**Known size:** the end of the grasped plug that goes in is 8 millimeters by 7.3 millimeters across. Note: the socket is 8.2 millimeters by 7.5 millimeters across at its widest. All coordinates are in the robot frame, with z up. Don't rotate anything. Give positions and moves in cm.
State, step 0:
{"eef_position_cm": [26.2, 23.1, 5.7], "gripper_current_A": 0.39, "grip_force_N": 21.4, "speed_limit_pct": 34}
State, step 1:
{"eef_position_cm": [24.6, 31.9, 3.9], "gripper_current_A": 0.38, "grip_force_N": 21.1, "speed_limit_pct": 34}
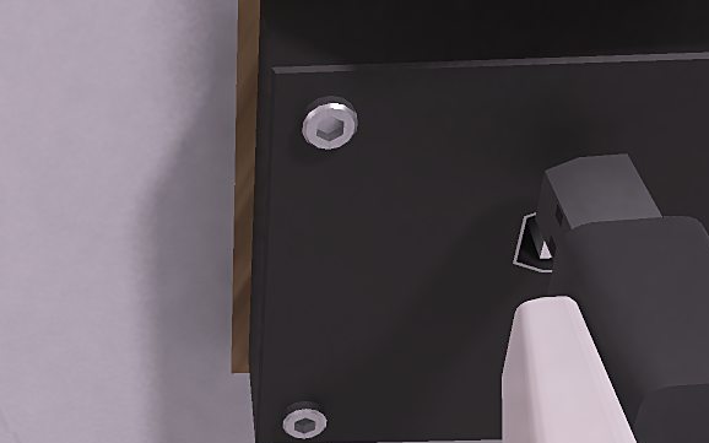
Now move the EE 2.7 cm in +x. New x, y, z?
[27.3, 31.9, 3.9]
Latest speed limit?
34%
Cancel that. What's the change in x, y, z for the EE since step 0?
[-1.6, 8.8, -1.8]
